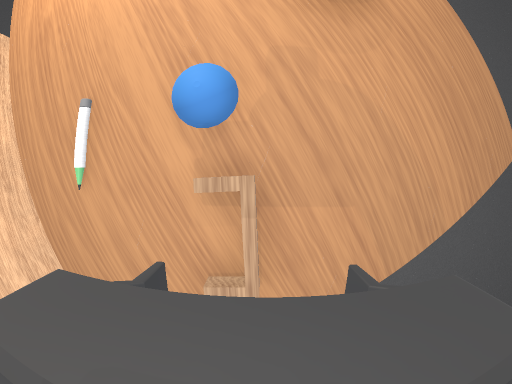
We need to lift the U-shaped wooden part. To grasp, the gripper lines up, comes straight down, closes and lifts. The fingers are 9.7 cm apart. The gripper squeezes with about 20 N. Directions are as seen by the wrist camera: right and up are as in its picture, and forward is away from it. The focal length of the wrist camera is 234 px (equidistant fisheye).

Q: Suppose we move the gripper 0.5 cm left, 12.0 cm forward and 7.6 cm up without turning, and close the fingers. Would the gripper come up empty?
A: Yes.

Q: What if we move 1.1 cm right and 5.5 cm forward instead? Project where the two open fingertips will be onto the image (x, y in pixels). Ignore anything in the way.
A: (206, 255) and (333, 255)

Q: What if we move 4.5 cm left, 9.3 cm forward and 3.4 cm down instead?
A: (161, 274) and (260, 281)

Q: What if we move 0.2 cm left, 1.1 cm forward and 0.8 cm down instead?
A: (170, 286) and (335, 289)

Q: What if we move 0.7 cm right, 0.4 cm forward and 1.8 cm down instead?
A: (183, 307) and (350, 307)
